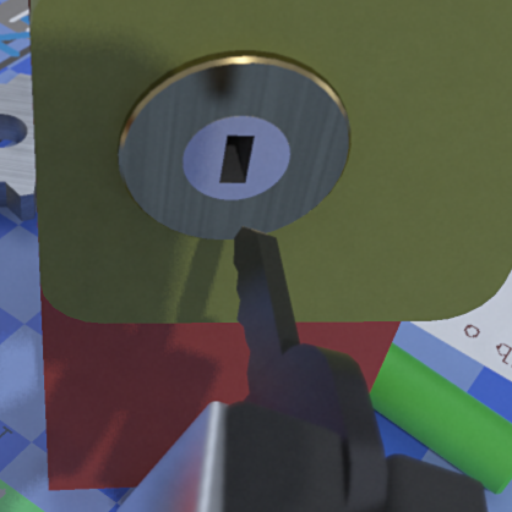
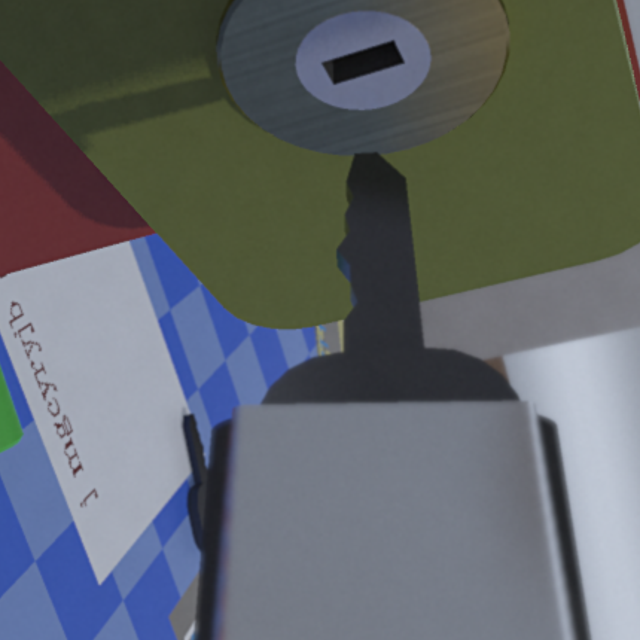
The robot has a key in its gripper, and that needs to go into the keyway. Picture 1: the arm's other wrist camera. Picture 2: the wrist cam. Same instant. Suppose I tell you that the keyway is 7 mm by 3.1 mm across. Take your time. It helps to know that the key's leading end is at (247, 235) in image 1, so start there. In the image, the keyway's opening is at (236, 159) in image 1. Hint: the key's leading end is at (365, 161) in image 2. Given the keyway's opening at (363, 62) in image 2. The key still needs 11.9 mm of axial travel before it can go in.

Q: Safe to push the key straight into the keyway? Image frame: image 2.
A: Not yet. Roll the key 20.5° counterclockwise, as seen from its tail end. Then slide it straight in.
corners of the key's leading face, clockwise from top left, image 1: (242, 226), (261, 232), (253, 244), (233, 238)
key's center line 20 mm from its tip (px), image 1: (277, 384)
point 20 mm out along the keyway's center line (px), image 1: (261, 292)
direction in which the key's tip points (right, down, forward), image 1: [-0.13, -0.77, 0.62]
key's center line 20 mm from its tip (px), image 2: (383, 363)
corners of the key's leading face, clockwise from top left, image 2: (354, 153), (377, 152), (376, 170), (354, 171)
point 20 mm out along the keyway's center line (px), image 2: (371, 240)
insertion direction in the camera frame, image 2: [-0.01, -0.85, 0.52]
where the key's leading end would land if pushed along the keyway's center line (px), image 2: (361, 60)
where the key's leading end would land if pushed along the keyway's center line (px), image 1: (234, 160)

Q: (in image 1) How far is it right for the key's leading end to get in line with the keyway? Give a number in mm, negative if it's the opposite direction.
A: 0
